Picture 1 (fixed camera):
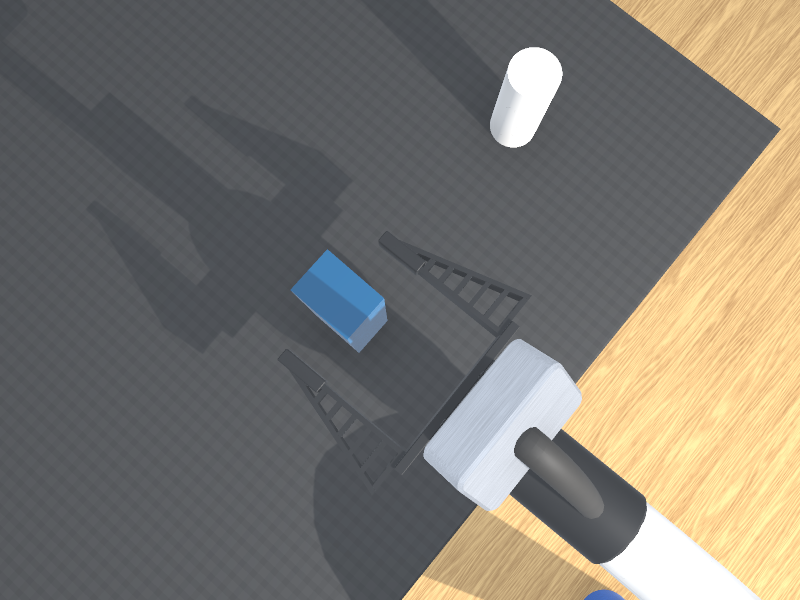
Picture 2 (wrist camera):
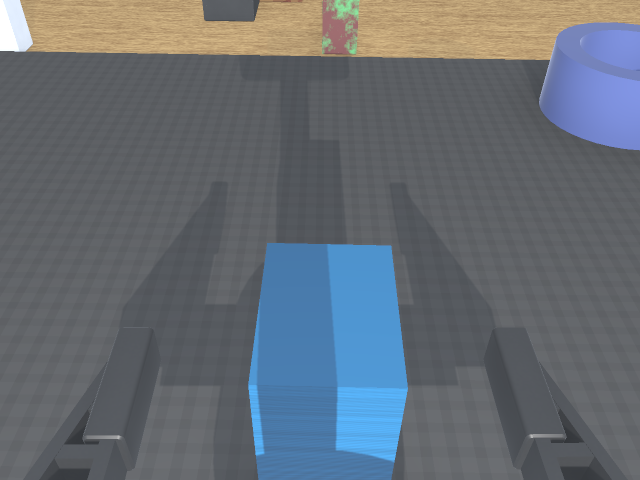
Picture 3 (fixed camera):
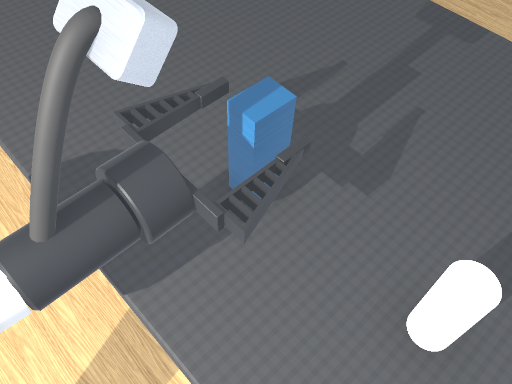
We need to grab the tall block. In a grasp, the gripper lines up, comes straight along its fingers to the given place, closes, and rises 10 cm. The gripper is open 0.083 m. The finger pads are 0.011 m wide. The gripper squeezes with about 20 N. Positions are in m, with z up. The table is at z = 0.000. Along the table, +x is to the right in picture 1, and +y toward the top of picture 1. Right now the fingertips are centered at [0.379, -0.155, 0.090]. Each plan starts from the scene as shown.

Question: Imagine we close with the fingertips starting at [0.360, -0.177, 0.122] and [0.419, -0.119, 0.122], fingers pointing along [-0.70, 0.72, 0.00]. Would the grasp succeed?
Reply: No

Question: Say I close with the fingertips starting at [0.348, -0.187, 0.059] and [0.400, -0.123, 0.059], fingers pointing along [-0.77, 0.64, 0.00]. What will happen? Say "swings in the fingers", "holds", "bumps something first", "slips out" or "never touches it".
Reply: holds

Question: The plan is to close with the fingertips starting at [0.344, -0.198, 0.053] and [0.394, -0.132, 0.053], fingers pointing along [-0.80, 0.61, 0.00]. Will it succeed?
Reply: Yes.

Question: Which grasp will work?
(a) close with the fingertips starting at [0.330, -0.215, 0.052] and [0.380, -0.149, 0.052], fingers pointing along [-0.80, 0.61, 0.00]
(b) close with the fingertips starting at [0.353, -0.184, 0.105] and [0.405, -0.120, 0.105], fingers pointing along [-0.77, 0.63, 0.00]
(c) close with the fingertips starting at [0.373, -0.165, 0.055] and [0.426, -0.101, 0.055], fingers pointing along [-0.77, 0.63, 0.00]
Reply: (b)
